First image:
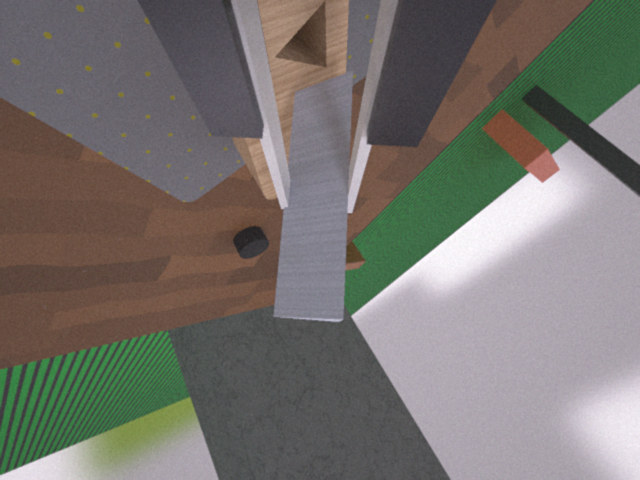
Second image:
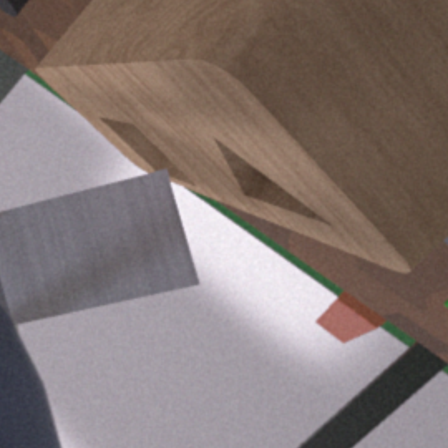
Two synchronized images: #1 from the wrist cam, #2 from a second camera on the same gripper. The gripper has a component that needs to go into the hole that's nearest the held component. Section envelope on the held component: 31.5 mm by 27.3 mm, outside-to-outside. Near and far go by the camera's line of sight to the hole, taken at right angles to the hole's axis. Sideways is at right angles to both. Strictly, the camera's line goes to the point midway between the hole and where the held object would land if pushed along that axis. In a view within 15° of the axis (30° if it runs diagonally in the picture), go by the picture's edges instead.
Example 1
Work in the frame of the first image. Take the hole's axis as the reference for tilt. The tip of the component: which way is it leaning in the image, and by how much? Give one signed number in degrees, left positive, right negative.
-33°
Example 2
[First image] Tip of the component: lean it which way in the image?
Left
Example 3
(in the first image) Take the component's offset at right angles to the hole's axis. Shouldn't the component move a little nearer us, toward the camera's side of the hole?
Yes
